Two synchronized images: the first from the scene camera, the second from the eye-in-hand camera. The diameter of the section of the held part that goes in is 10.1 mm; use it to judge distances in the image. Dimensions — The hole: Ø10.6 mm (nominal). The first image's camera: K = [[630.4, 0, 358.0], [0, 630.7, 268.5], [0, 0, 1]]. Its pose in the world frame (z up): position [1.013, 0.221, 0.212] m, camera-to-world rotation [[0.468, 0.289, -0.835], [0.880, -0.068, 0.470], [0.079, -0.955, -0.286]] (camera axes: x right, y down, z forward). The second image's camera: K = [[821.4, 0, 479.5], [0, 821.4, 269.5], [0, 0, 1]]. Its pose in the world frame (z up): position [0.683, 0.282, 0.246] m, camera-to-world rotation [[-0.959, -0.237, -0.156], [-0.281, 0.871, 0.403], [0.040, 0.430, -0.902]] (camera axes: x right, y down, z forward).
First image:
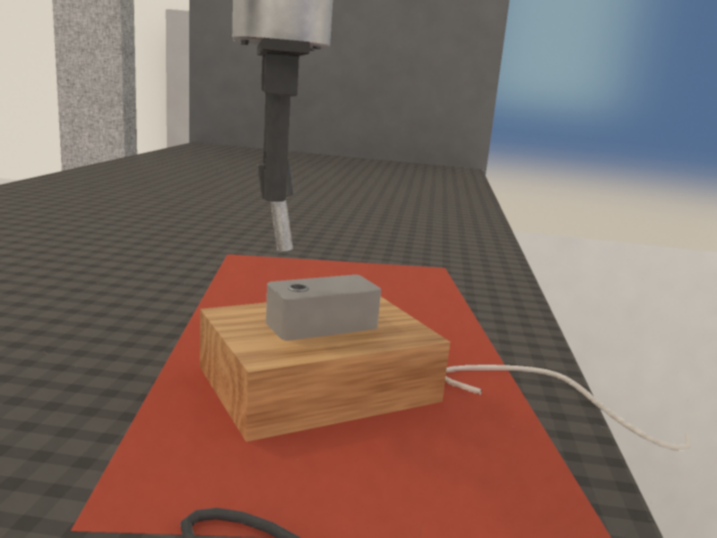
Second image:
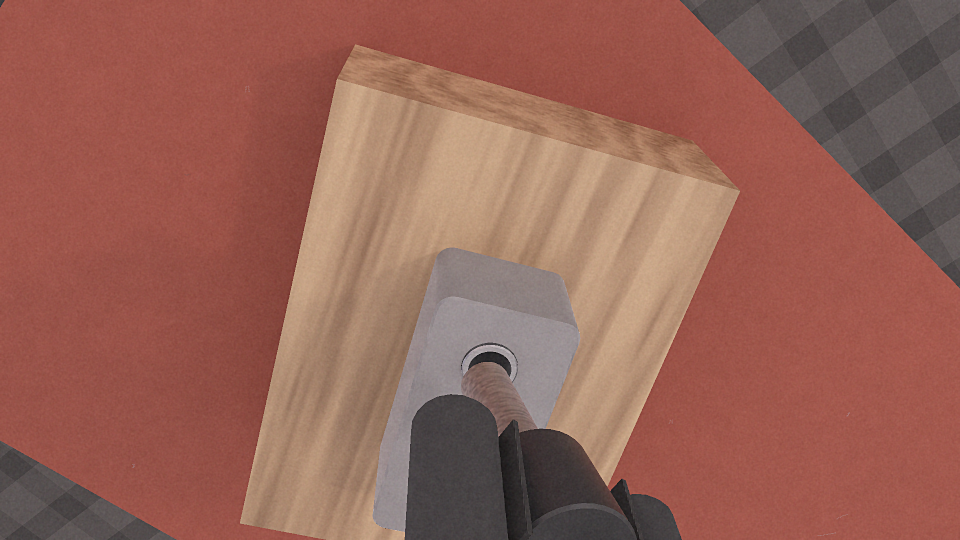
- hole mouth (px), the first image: (298, 286)
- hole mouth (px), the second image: (489, 370)
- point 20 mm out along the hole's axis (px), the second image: (494, 418)
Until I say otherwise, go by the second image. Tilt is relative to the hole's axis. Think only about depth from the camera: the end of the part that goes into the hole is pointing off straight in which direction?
Away from the camera
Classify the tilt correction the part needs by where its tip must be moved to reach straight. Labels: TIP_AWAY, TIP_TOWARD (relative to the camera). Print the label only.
TIP_TOWARD
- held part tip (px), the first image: (285, 249)
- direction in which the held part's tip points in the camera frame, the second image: [-0.22, -0.34, 0.91]
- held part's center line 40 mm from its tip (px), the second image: (542, 501)
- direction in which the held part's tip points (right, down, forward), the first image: [0.11, 0.97, 0.22]
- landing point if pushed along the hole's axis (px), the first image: (283, 291)
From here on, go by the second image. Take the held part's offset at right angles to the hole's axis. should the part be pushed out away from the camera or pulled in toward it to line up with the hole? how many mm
pushed out away from the camera, 15 mm
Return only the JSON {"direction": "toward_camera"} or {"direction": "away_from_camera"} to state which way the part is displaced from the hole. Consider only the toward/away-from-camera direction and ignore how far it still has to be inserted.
{"direction": "toward_camera"}
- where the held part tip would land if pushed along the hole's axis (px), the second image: (479, 316)
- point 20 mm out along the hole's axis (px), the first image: (299, 258)
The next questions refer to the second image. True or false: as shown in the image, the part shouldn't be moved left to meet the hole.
True
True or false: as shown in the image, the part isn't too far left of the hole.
False
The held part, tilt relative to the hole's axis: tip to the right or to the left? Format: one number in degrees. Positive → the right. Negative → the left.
-11
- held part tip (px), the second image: (484, 384)
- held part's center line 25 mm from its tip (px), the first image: (279, 210)
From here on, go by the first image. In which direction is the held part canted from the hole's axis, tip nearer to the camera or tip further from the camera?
nearer
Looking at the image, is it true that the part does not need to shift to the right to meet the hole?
No
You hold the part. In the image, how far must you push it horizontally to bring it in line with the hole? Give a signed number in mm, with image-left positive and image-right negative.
-10 mm
